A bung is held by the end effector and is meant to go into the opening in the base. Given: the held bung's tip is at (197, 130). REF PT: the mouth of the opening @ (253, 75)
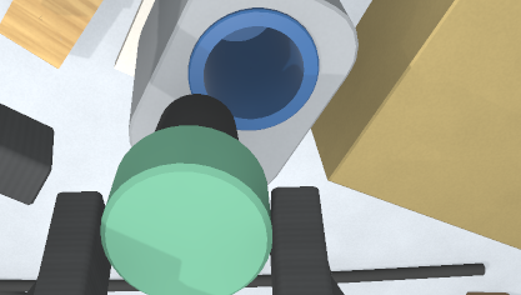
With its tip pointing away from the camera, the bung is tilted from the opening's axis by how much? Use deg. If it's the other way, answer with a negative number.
6.7

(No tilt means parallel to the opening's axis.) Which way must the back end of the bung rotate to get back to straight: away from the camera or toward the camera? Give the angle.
Away from the camera, 6.7°

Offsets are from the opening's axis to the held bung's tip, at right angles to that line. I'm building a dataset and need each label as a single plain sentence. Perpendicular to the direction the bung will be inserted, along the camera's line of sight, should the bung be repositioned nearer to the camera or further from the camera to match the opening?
It should be repositioned nearer to the camera.

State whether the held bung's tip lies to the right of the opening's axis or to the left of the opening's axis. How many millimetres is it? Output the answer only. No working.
14.5 mm left

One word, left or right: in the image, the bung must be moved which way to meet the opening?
right
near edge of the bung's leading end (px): (191, 94)
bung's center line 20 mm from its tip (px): (193, 172)
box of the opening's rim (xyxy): [203, 26, 303, 119]
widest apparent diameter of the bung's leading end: 78 px
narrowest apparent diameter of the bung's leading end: 71 px
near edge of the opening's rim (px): (249, 26)
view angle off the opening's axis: 27.4°
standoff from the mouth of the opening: 1.3 mm
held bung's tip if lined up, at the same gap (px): (254, 78)
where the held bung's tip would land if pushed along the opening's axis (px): (197, 127)
